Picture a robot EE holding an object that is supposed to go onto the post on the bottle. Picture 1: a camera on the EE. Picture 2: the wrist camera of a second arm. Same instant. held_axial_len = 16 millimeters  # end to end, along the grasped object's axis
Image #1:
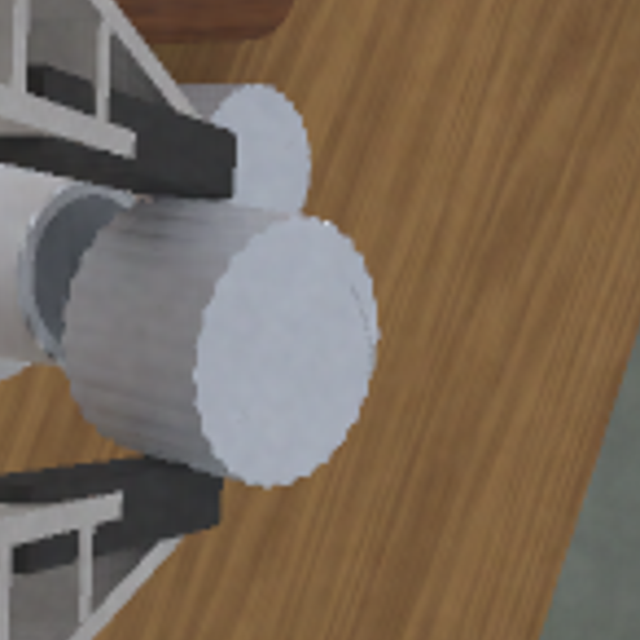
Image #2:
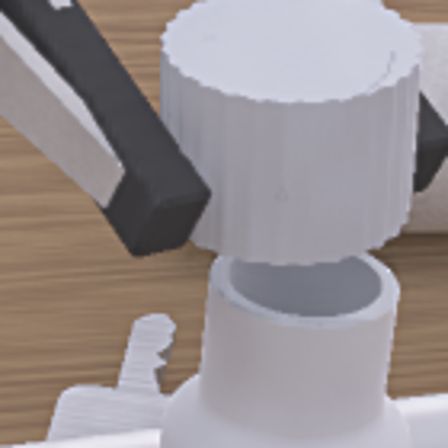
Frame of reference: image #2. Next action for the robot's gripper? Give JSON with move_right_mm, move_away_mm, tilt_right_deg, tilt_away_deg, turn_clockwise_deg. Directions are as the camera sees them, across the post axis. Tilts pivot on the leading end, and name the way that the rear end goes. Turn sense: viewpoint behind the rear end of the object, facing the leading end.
{"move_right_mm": 2.7, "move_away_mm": 2.5, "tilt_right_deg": 3, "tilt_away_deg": 3, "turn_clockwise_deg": 0}
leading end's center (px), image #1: (159,323)
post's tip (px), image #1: (93,274)
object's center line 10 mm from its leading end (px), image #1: (242,342)
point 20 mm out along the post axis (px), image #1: (256,290)
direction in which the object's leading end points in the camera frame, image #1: [-0.74, -0.21, 0.63]
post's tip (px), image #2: (304,278)
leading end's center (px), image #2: (283,201)
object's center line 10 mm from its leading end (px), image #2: (288,100)
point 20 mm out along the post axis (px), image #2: (328,77)
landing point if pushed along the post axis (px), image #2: (274,288)
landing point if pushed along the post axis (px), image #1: (90,315)
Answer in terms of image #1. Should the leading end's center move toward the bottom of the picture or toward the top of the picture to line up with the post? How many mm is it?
3.6 mm up
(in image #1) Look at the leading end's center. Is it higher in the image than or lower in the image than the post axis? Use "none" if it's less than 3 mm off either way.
lower
